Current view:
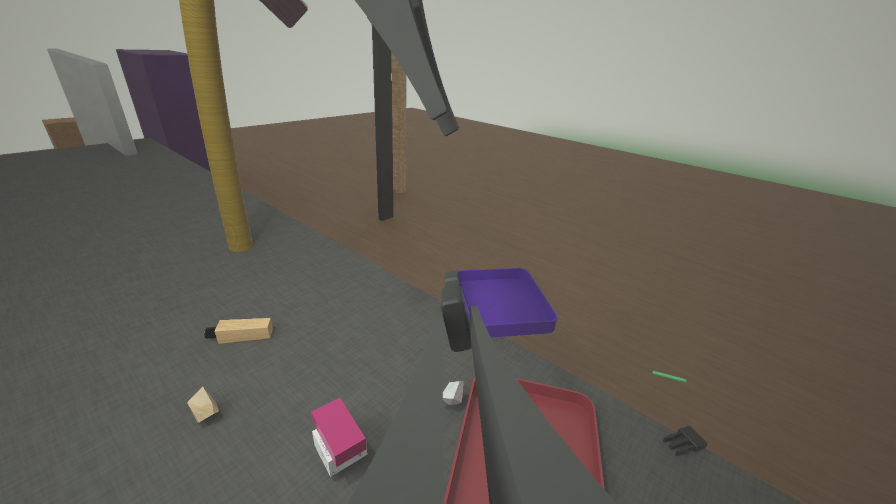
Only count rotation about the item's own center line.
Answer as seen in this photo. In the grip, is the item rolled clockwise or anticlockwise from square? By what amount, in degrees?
Anticlockwise, 12.3°
